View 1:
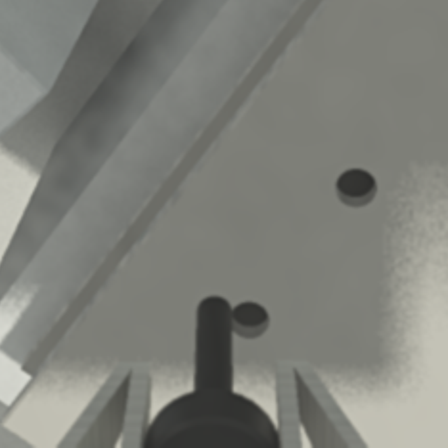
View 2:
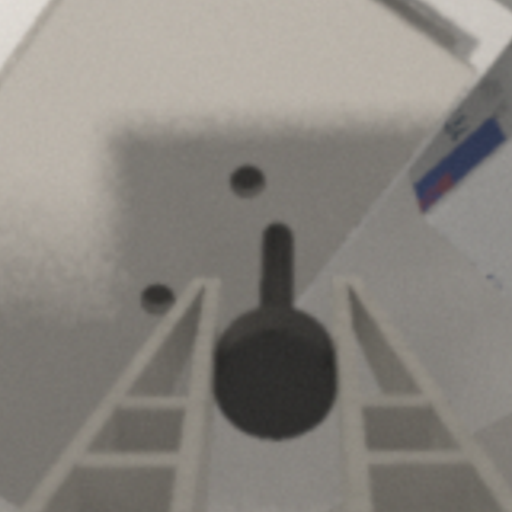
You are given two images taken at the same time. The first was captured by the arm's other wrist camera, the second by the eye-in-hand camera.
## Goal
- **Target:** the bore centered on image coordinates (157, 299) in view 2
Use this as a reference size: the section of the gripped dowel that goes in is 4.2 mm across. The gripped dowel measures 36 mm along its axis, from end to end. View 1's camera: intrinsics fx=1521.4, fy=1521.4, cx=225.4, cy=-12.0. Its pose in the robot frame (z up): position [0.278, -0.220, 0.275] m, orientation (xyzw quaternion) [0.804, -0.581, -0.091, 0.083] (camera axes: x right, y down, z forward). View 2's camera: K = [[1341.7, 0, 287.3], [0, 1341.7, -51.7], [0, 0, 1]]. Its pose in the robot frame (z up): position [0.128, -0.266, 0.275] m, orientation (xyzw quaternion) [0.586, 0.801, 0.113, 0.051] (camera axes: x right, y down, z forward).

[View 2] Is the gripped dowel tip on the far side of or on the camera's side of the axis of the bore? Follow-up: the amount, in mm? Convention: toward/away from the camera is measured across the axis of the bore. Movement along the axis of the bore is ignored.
Camera's side, 12.9 mm

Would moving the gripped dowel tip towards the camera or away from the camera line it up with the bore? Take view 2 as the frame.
Away

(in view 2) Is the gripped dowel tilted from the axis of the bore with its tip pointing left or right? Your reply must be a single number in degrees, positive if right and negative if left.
+3

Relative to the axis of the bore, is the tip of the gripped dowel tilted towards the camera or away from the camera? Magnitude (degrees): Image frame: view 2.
0 degrees

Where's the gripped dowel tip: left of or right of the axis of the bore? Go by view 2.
Right

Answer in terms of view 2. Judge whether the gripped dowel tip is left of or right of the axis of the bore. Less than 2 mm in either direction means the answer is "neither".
Right

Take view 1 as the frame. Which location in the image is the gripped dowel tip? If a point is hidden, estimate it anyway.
(214, 310)

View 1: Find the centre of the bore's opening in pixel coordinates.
(356, 187)

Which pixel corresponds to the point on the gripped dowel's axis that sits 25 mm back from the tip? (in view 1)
(212, 421)

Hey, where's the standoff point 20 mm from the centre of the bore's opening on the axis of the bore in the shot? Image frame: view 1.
(362, 258)

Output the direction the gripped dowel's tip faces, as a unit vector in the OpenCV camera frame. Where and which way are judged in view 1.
[0.00, -0.24, 0.97]

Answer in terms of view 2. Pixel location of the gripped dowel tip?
(277, 235)

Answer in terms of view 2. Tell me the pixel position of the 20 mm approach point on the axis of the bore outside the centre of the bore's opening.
(150, 380)

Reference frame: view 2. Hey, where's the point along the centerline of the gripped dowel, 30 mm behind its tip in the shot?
(275, 357)

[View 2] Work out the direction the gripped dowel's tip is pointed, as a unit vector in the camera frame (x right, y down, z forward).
[0.00, -0.24, 0.97]

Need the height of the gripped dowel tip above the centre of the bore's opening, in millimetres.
6.8 mm

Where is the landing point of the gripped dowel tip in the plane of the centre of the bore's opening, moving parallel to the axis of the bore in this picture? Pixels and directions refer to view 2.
(275, 212)

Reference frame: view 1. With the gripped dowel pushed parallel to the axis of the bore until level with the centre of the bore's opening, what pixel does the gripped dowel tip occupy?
(217, 284)
